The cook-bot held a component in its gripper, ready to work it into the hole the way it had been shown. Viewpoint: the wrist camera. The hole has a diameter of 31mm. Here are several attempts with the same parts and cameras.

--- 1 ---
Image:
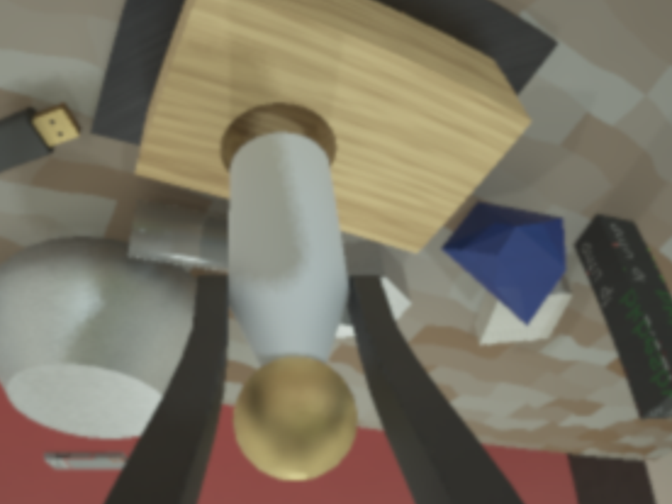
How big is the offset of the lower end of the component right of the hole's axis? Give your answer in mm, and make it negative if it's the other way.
0.0
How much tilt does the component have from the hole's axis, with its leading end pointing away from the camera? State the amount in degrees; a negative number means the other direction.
0
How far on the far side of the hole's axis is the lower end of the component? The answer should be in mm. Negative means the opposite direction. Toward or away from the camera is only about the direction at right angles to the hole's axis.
0.0
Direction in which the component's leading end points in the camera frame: [0.00, -0.80, 0.60]
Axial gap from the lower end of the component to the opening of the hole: 8.4 mm

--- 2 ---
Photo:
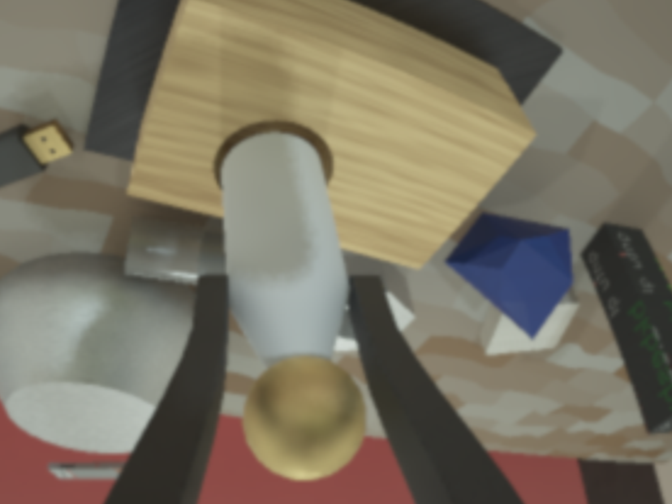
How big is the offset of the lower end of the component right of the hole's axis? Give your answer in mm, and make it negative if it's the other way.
-0.7
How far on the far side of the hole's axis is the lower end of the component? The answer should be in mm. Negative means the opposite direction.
-0.3
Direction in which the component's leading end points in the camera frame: [-0.06, -0.80, 0.60]
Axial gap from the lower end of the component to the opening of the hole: 1.3 mm

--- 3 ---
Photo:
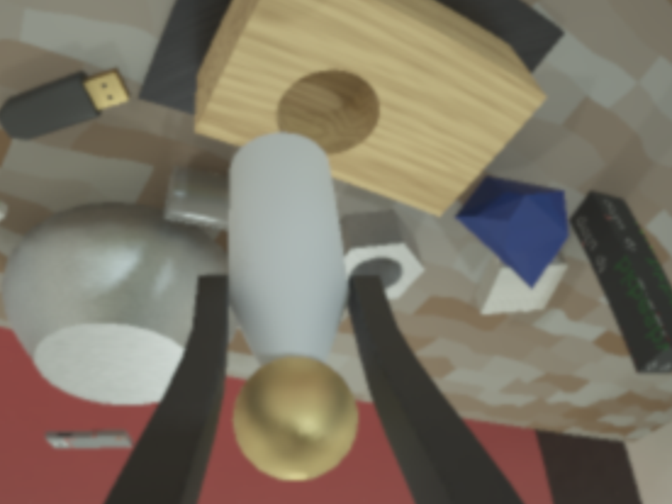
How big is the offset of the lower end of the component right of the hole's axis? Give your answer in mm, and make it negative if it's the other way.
-15.8
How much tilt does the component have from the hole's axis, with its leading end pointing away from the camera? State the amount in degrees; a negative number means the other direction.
1
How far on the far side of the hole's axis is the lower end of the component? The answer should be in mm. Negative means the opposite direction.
-5.0
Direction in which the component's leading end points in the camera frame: [0.00, -0.80, 0.60]
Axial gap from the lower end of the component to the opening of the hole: 27.4 mm

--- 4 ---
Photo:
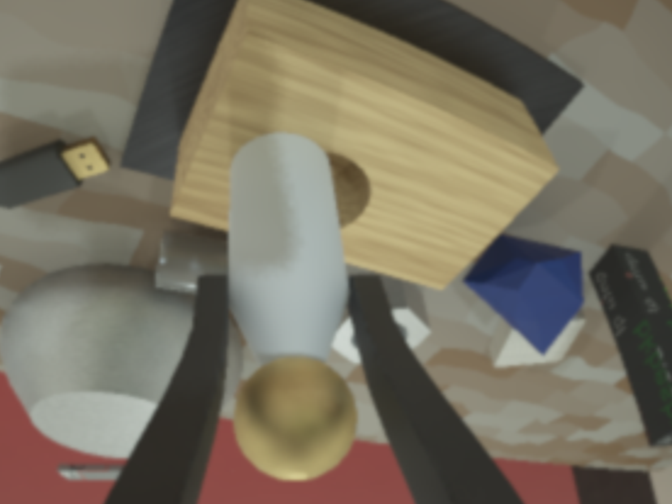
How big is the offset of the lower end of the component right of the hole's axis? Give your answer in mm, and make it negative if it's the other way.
-8.2
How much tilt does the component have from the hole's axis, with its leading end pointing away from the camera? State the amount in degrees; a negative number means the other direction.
0
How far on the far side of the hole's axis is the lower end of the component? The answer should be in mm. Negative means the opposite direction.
-10.7
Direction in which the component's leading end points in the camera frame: [0.00, -0.80, 0.60]
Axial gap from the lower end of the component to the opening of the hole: 1.1 mm

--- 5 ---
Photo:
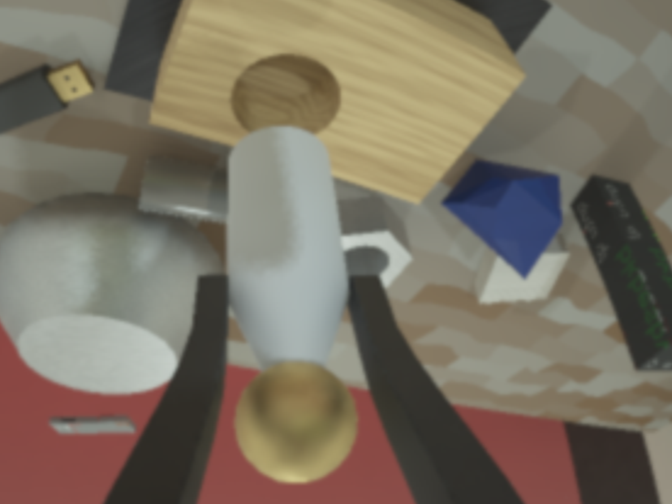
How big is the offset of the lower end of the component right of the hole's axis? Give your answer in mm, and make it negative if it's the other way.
-3.3
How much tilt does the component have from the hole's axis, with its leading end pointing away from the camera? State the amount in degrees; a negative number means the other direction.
-2
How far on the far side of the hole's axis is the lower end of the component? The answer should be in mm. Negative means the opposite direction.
1.7
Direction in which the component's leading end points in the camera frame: [-0.01, -0.84, 0.54]
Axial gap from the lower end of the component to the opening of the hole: 24.2 mm

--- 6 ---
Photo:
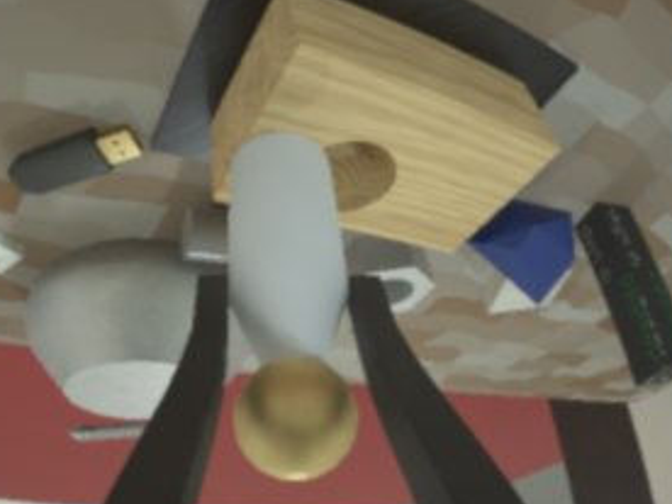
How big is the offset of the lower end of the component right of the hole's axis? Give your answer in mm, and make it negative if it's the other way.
-17.3
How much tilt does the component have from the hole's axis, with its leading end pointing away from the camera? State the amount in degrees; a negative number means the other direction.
7
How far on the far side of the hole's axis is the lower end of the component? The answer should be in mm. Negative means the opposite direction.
-21.7
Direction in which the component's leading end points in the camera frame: [0.00, -0.80, 0.60]
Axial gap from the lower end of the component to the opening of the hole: 12.1 mm
